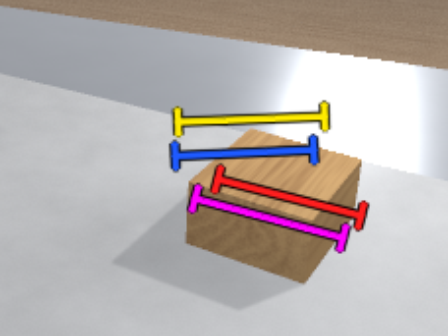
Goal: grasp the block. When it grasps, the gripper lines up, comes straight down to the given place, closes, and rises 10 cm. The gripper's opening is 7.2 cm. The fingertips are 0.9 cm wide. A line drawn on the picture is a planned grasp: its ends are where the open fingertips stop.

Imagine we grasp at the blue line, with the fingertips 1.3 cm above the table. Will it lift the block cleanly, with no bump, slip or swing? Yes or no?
No
